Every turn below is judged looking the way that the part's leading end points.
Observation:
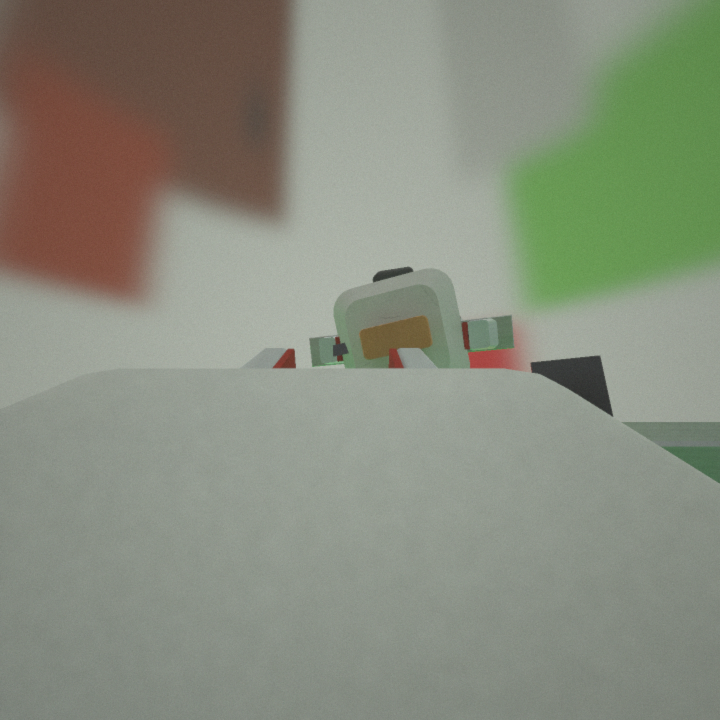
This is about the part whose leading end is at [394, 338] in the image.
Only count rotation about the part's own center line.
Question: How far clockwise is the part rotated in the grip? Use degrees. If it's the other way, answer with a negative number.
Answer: 6
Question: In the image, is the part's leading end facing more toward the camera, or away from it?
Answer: toward
